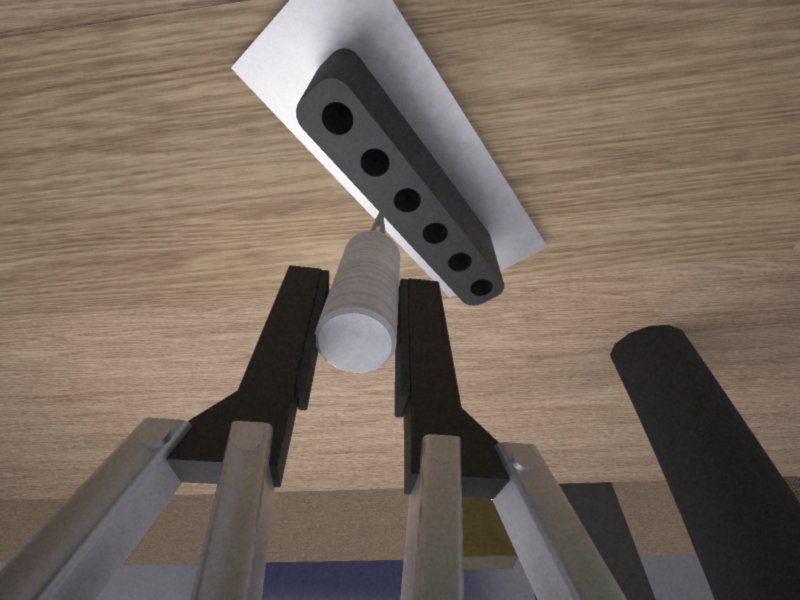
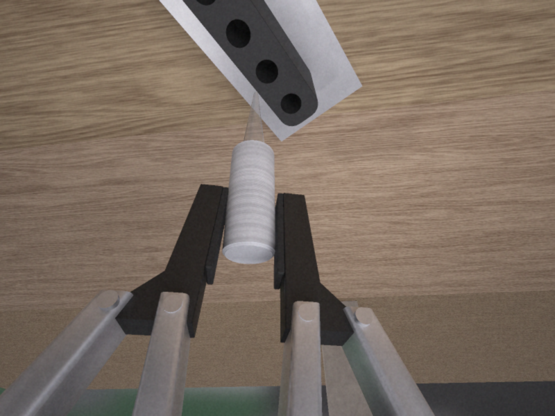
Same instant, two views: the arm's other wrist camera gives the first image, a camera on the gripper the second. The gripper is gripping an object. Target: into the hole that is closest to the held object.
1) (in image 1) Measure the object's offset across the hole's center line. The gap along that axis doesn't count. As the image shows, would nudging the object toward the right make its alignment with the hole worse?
Yes

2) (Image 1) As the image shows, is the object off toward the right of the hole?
Yes

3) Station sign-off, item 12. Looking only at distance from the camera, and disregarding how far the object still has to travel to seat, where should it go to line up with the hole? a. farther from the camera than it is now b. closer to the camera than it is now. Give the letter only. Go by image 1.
b

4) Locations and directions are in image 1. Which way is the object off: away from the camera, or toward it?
away

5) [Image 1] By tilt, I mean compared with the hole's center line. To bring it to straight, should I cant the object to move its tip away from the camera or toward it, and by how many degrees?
Tip toward the camera, 13°

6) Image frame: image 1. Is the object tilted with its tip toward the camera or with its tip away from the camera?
It's tilted 13° with its tip away from the camera.

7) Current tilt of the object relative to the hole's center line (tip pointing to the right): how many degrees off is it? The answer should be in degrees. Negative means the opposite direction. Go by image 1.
3

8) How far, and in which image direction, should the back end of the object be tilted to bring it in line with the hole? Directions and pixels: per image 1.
3° to the right
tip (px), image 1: (380, 214)
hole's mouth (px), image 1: (375, 162)
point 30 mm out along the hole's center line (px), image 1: (371, 192)
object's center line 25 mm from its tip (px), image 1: (376, 235)
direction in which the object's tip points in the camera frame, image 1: [0.02, -0.51, 0.86]
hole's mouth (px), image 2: (266, 71)
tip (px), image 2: (255, 93)
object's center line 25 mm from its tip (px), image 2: (254, 126)
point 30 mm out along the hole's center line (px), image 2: (265, 89)
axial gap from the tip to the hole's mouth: 43.4 mm
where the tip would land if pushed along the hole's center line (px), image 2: (260, 67)
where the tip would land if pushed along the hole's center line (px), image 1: (384, 168)

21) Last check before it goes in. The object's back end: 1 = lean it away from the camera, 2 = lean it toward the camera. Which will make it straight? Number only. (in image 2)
2

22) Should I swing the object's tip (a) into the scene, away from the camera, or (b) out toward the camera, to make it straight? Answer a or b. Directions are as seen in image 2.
a

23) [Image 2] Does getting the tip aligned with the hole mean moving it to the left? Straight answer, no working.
no

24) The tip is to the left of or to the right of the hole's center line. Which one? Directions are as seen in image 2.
left
